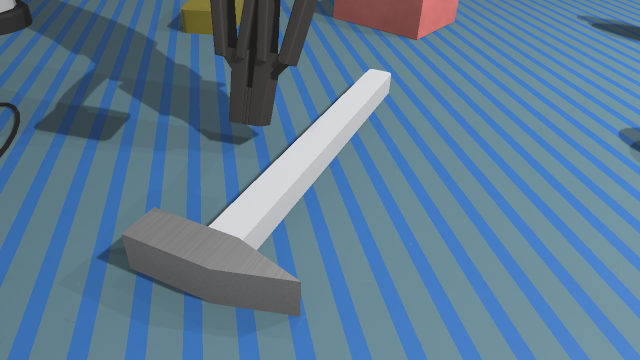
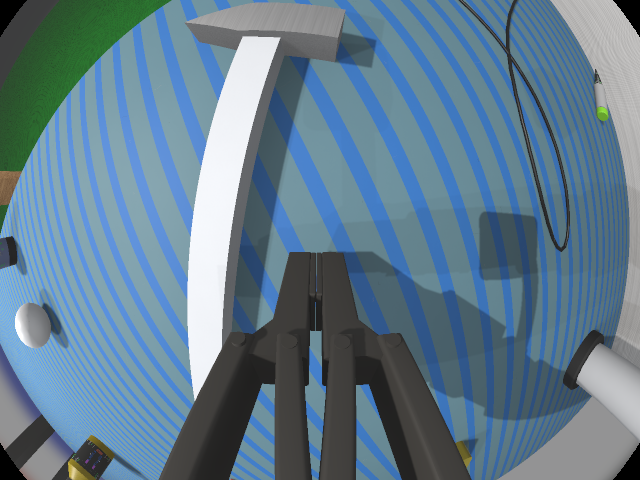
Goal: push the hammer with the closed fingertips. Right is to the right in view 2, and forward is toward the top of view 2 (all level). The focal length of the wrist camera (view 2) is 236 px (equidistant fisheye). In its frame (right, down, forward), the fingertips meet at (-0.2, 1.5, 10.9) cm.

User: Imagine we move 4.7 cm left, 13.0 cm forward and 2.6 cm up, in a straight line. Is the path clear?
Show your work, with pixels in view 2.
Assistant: Path of the gripper's tip: (316, 272) to (217, 6)
Height above the table: 1.6 cm to 4.2 cm
Nothing is in the way.
Answer: Yes
